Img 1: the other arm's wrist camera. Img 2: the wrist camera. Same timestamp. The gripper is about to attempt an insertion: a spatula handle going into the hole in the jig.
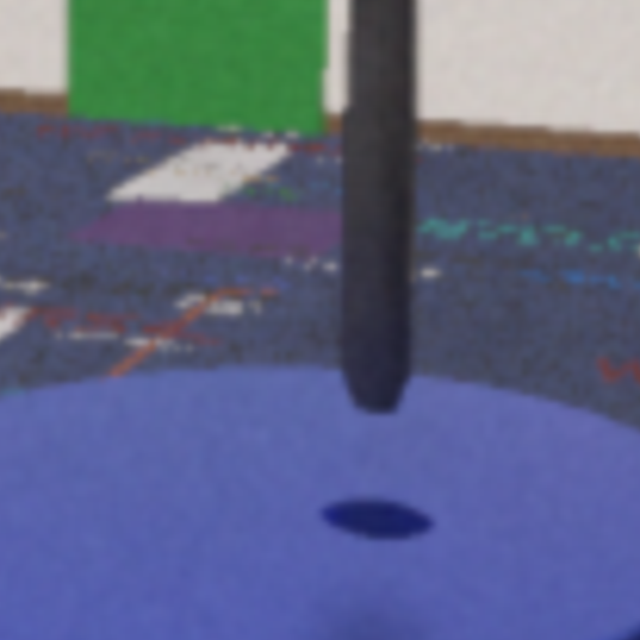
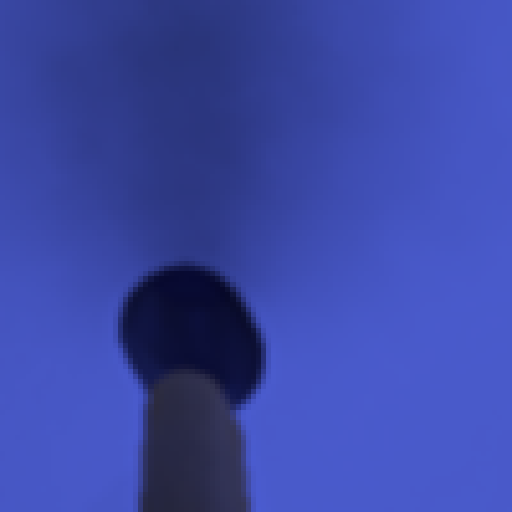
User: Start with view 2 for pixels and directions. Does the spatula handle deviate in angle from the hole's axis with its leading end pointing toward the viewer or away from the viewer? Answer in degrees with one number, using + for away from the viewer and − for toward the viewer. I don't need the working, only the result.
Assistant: 0
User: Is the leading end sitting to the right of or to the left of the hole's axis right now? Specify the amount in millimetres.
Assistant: 0.1 mm right
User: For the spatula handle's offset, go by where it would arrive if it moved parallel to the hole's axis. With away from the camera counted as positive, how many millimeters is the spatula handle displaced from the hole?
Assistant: 1.9 mm
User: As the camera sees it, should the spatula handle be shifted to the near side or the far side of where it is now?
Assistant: the near side
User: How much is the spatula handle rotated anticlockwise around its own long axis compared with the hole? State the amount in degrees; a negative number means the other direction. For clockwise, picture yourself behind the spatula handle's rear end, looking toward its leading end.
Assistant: 0
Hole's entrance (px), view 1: (376, 518)
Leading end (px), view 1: (374, 407)
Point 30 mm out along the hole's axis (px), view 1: (384, 232)
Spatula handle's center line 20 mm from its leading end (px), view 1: (378, 215)
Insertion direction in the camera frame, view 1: [-0.03, 0.96, 0.26]
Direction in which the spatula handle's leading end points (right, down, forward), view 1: [-0.03, 0.96, 0.26]
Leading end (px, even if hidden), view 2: (194, 409)
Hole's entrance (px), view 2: (192, 343)
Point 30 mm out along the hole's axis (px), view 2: (193, 464)
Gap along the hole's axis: 11.2 mm
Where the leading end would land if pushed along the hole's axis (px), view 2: (193, 367)
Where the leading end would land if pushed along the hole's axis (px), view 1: (371, 512)
